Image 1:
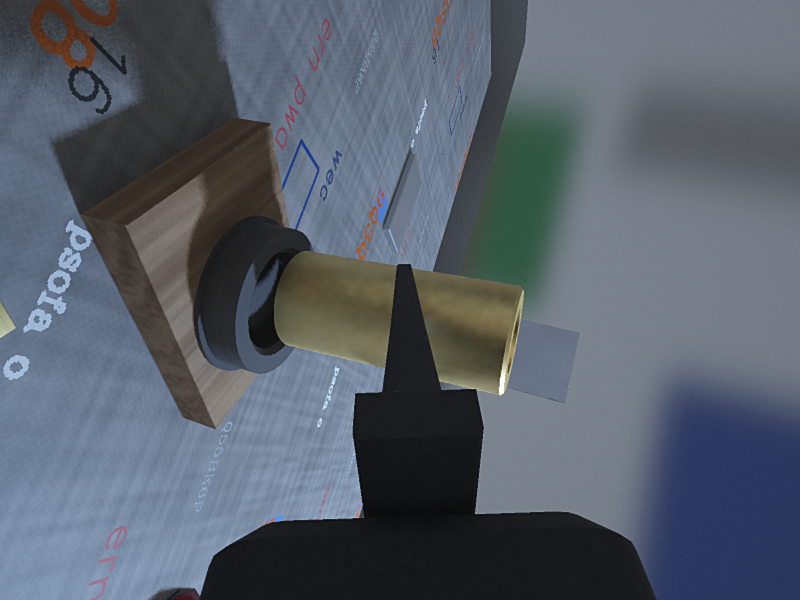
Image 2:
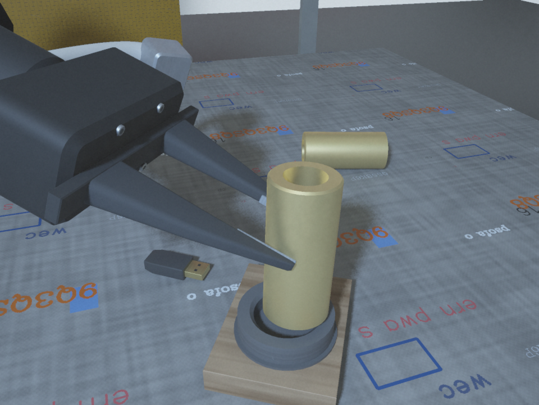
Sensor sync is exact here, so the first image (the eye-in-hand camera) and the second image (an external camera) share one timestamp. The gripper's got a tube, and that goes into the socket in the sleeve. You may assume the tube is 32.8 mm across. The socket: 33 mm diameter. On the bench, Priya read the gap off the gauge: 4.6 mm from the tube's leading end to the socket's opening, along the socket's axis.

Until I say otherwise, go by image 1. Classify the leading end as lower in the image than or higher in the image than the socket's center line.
higher
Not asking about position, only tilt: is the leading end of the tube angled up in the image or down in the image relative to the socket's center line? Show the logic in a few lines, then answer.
Leading end at (300, 298)
50 mm back along its center line: (442, 326)
If it were straight, that would be at (442, 334)
The difference has a component of 7.6 px up in the image
At about 3.21 px/mm, that's 7.6 / 3.21 = 2.4 mm
Its rear end leans asin(2.4 / 50) = 3° that way, so its leading end points down in the image
So: down
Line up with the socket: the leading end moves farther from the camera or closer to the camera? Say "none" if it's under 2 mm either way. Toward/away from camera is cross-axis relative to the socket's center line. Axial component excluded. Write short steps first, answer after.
Image 1: leading end at (300, 298), socket at (281, 301)
Image 2: leading end at (295, 306), socket at (286, 310)
Let g be the gap along the axis, d the offset away from image 1's camera, and s the offset downward in image 1
s ≈ -2.8 mm
In image 1 it looks 6.0 mm out along the axis: 0.88 g + 0.47 d = 6.0
In image 2 it looks 1.9 mm out along the axis: 0.72 g - 0.58 d - 0.38 s = 1.9
Solving: g = 4.6 mm, d = 4.2 mm
So: closer
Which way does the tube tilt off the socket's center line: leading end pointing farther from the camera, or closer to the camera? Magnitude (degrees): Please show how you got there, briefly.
If it were straight, the tube would be seen about 64° from end-on
It's seen about 62° from end-on
Its rear end leans 64 - 62 = 2° closer to the camera, so its leading end points farther from the camera
So: 2 degrees farther
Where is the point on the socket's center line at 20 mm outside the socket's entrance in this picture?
(335, 316)
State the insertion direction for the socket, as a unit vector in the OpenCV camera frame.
[-0.94, -0.22, 0.27]
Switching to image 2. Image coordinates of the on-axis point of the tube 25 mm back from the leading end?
(298, 265)
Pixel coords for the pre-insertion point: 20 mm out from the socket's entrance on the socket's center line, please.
(287, 280)
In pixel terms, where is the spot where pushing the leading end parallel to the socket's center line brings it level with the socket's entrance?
(295, 313)
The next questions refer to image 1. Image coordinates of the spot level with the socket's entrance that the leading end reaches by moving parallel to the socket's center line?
(289, 295)
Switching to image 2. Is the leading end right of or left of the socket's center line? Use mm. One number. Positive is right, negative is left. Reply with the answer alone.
4.6
